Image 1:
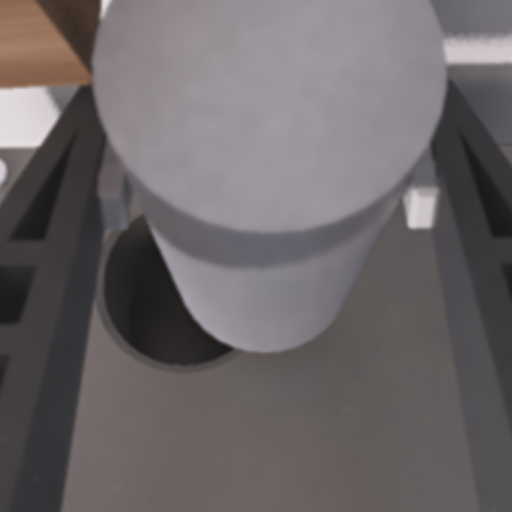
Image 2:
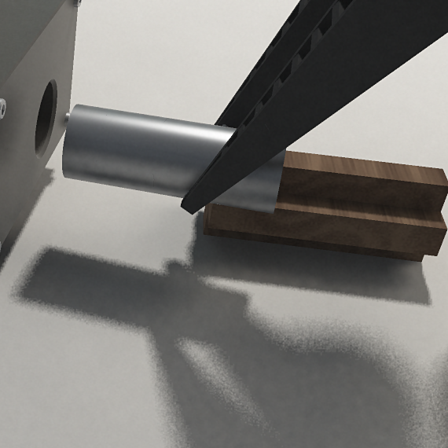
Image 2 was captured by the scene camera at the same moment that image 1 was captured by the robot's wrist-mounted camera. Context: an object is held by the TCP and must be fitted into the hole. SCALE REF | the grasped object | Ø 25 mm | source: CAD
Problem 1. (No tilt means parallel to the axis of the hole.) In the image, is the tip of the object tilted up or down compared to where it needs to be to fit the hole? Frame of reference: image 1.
up
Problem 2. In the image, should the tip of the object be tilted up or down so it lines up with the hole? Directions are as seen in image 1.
down
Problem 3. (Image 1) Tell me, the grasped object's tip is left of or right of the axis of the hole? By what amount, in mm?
right, 12.1 mm
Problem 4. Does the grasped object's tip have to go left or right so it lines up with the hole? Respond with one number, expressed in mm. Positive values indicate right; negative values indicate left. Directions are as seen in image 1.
-12.1
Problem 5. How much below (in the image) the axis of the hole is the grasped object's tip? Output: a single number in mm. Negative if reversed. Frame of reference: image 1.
0.3
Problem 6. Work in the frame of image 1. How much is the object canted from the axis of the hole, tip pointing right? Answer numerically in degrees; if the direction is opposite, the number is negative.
-0.4
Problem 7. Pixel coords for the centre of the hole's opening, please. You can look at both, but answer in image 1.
(185, 278)
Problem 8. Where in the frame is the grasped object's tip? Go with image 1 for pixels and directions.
(264, 260)
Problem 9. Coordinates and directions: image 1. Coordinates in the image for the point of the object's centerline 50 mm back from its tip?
(267, 144)
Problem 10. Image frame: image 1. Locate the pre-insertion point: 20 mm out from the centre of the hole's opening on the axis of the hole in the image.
(173, 244)
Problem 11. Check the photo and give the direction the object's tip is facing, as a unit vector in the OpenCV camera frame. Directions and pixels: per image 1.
[0.00, 0.36, 0.93]
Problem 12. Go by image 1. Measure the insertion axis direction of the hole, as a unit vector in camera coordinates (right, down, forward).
[0.01, 0.39, 0.92]
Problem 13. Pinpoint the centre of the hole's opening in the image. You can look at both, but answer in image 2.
(46, 119)
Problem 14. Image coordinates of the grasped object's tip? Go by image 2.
(71, 141)
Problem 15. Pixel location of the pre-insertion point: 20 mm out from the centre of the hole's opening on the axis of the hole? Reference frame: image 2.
(102, 129)
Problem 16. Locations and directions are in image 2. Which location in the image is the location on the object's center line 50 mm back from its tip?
(221, 165)
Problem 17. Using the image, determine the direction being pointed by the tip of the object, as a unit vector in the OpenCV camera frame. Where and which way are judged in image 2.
[-0.96, -0.18, 0.22]
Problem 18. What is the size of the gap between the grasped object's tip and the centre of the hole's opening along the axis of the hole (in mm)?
12.3 mm
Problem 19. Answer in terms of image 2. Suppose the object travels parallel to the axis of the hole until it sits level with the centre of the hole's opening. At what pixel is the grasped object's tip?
(36, 134)
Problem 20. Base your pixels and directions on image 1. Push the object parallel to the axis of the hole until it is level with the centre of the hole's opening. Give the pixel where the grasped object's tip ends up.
(265, 280)
